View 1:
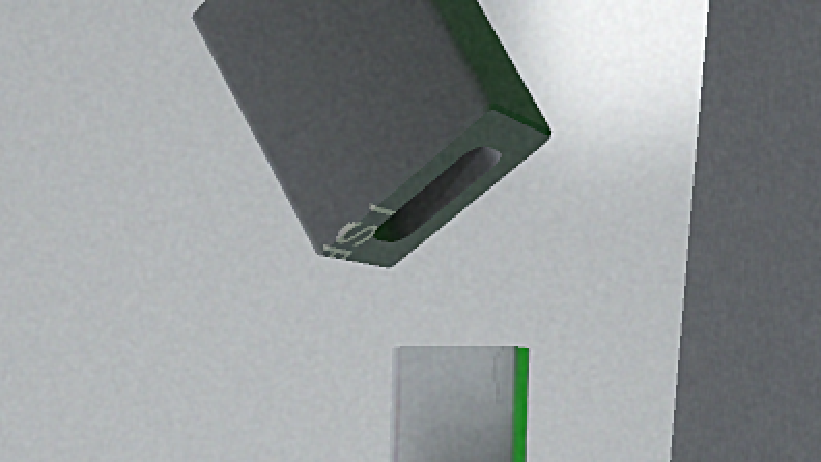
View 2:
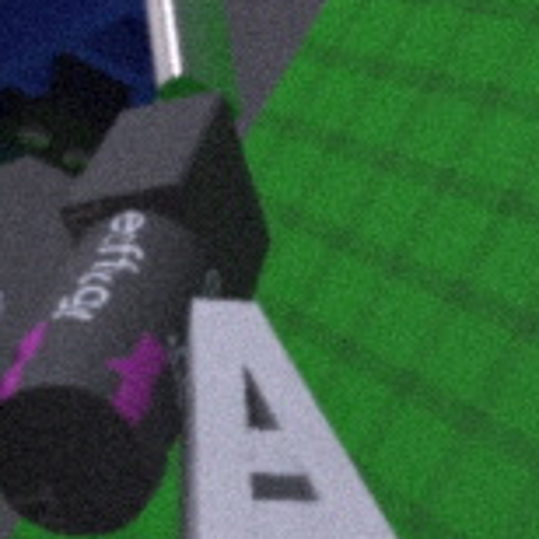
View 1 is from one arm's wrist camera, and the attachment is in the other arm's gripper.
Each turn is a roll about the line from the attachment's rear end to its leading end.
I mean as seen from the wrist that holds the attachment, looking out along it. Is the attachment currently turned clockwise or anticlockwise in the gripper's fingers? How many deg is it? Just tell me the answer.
21° anticlockwise
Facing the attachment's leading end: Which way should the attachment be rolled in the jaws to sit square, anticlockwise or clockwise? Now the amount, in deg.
21° anticlockwise
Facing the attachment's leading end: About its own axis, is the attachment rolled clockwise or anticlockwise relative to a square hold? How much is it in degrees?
21° clockwise
